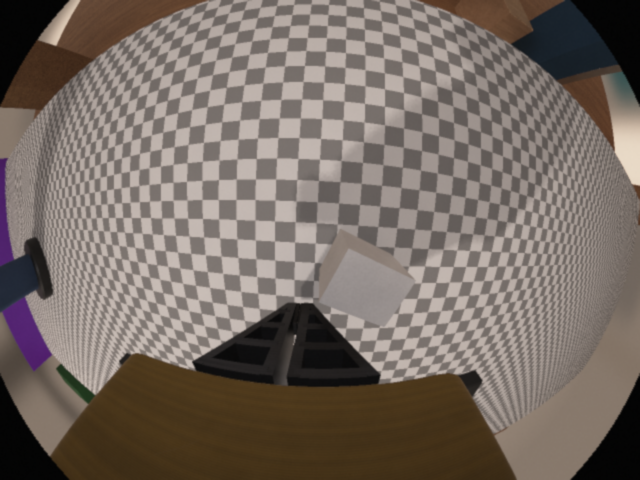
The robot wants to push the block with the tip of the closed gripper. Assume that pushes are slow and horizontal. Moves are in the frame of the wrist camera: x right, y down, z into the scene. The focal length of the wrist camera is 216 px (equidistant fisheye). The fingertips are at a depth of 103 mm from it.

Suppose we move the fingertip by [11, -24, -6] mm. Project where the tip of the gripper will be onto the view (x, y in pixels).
[323, 262]

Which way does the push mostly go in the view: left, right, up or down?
up

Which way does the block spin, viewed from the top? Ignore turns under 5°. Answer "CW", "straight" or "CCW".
CW

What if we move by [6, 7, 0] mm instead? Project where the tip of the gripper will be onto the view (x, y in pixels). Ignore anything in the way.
[311, 320]

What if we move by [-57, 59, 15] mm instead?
[222, 375]

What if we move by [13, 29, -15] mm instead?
[326, 374]
